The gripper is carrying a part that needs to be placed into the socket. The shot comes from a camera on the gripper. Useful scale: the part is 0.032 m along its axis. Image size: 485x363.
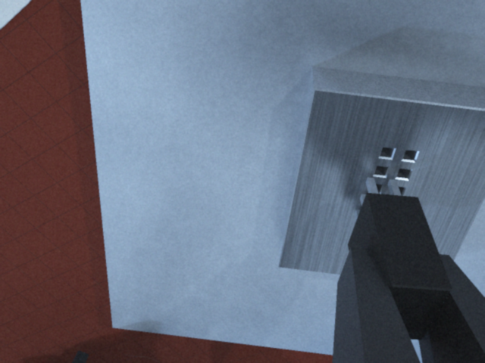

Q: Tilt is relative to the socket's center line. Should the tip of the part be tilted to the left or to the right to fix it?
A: The tip should be tilted to the right.
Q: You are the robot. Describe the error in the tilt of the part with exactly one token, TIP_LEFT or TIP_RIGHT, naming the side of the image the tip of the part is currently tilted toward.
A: TIP_LEFT
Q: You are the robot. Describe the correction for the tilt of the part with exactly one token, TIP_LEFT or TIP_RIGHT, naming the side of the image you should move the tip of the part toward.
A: TIP_RIGHT
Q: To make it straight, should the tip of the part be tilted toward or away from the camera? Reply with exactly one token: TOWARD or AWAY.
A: AWAY
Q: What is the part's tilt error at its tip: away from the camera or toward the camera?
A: The tip is off by 5° toward the camera.
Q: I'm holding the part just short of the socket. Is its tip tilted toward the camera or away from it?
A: Toward the camera.
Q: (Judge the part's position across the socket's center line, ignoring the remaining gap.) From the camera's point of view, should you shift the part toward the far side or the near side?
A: The near side
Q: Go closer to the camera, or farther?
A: Closer.
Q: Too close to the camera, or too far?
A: Too far.
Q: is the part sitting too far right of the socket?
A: no
